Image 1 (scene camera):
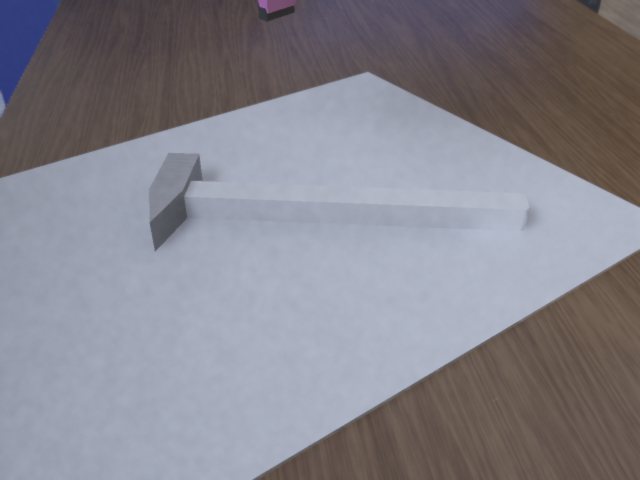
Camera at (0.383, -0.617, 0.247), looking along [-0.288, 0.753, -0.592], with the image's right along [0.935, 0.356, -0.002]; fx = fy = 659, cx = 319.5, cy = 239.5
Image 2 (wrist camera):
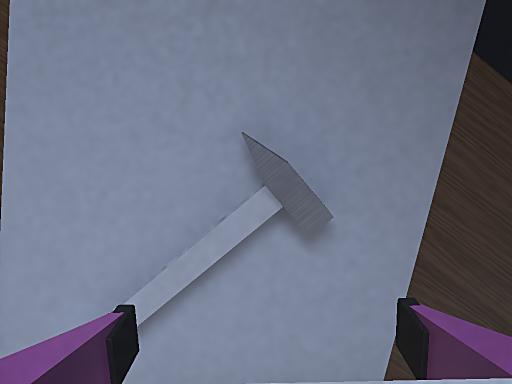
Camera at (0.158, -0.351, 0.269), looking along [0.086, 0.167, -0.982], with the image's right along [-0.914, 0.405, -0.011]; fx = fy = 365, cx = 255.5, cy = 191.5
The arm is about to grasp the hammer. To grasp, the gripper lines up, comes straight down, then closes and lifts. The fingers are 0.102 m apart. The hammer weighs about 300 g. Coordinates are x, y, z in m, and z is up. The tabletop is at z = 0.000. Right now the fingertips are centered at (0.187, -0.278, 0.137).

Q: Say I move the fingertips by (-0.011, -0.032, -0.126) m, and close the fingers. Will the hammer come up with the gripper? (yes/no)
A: yes

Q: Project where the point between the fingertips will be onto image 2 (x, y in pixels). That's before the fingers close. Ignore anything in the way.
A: (259, 185)

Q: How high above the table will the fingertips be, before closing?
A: 0.011 m
